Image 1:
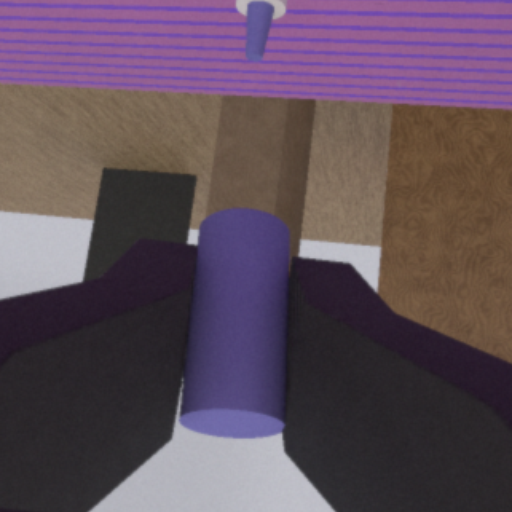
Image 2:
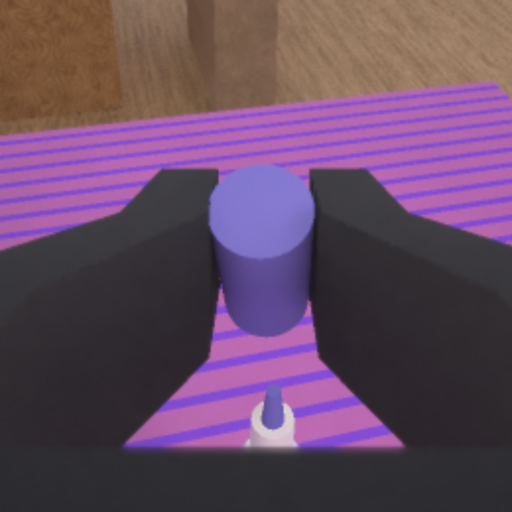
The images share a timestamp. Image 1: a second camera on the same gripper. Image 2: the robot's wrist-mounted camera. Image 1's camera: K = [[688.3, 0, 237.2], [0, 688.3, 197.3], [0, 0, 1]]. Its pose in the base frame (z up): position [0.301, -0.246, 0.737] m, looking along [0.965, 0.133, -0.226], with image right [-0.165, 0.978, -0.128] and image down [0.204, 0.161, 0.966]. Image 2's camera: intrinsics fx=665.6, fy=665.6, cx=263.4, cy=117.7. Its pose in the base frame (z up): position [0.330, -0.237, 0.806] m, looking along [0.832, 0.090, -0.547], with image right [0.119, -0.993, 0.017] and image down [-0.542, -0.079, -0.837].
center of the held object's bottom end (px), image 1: (244, 231)

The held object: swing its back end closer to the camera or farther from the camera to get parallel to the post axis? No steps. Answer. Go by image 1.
farther
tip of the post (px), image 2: (273, 390)
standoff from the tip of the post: 31.5 mm
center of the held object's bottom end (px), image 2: (266, 295)
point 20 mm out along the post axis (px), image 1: (239, 166)
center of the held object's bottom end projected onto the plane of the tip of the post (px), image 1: (267, 50)

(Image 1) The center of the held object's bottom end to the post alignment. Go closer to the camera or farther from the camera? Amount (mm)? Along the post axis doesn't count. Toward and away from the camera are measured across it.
farther, 3.3 mm

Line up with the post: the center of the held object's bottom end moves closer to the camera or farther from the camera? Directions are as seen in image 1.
farther

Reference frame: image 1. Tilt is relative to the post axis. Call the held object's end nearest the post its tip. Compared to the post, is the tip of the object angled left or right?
Left.

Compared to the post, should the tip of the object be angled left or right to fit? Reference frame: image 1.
Right.
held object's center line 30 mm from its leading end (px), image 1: (232, 421)
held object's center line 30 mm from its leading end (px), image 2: (261, 210)

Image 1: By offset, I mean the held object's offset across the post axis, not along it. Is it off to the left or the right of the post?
right

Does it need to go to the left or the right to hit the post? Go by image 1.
left
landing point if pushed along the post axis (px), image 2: (263, 405)
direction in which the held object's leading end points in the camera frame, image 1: [0.06, -0.84, 0.54]
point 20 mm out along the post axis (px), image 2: (276, 324)
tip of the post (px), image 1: (254, 57)
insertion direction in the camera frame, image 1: [0.13, -0.97, 0.23]

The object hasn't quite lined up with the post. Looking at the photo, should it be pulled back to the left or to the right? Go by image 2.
It should be pulled back to the right.

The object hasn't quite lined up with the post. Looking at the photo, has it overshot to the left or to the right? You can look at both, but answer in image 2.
It has overshot to the left.
